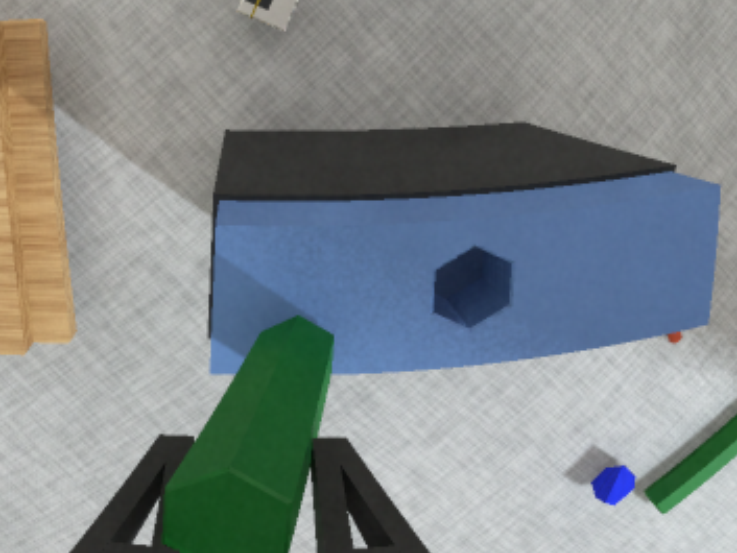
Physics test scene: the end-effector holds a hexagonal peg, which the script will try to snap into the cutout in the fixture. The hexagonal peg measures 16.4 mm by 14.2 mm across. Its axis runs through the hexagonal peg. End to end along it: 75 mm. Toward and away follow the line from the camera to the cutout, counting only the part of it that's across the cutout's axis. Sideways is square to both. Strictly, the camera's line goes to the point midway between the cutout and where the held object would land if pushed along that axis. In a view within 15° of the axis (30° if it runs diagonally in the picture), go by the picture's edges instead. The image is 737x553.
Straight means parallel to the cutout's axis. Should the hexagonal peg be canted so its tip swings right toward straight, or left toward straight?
Left
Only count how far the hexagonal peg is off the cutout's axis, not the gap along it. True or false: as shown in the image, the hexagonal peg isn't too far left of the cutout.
False
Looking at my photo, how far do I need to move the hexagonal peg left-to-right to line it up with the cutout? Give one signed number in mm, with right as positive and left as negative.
+36 mm
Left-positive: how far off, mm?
36 mm
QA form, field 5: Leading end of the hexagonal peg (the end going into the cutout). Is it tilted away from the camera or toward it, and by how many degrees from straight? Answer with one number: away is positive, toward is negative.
9°
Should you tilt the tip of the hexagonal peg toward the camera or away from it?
toward
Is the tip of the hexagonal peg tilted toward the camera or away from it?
away
